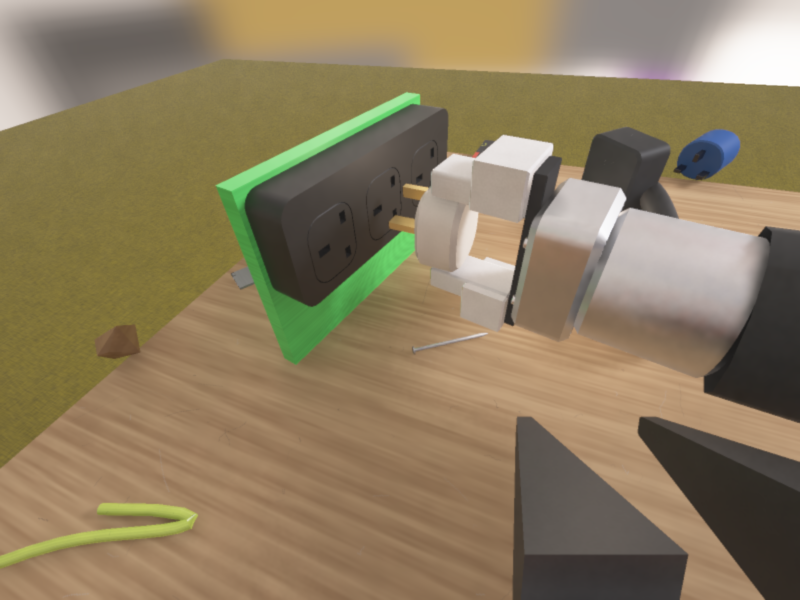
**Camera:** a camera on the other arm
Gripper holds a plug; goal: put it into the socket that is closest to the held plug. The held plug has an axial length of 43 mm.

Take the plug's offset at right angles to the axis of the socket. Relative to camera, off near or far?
Near
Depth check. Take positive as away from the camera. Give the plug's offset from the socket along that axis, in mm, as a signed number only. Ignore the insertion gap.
-4.6
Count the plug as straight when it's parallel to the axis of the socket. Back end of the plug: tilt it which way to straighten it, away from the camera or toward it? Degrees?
Toward the camera, 6.2°
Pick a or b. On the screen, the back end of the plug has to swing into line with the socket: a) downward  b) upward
a
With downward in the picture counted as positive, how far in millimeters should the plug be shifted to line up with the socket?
-3.6 mm
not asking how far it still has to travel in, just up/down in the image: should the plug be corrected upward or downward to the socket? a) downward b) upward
b
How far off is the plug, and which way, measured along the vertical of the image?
3.6 mm toward the bottom
